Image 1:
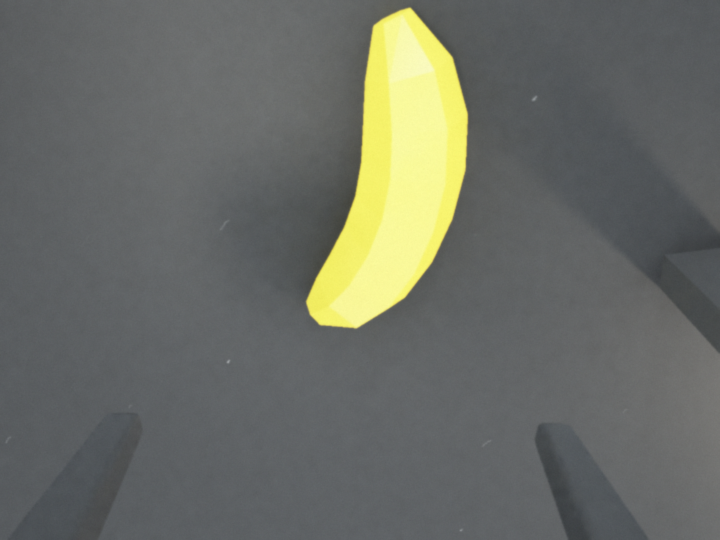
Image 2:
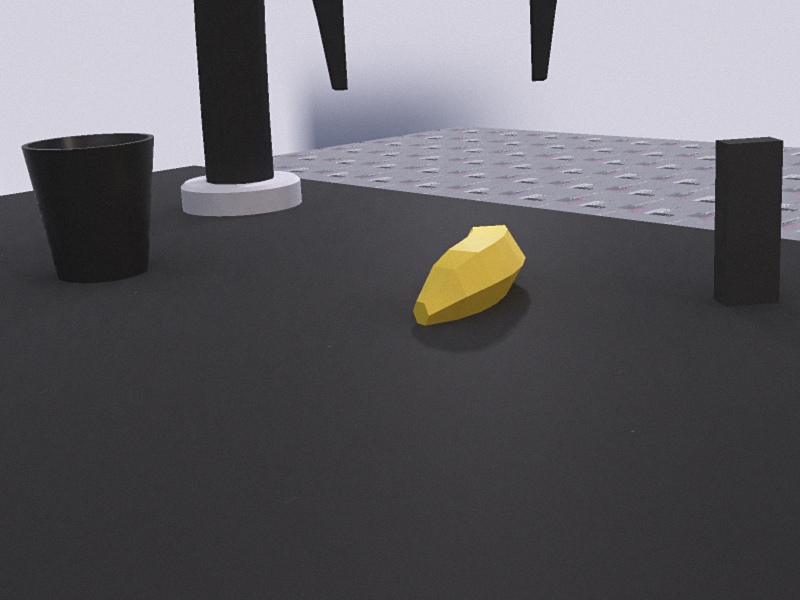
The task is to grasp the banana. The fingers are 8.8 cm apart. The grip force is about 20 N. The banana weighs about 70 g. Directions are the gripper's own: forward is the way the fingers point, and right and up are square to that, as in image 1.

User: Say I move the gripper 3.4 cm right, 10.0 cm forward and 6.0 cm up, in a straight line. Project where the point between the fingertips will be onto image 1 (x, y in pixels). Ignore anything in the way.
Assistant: [455, 70]

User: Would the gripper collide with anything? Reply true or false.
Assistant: false
